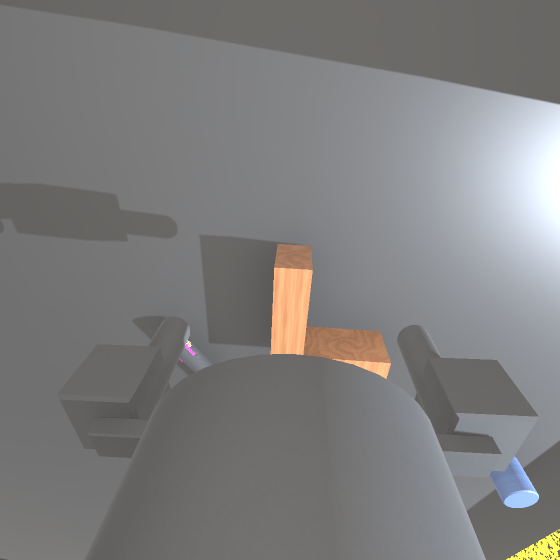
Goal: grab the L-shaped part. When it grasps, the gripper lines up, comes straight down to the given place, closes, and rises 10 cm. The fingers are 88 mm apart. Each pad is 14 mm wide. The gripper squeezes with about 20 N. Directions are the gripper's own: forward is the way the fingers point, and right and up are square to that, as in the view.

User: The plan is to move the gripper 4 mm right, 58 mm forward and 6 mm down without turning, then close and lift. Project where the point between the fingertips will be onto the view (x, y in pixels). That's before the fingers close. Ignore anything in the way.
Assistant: (301, 277)

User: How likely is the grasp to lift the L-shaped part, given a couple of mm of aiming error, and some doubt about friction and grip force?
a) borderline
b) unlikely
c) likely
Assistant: c
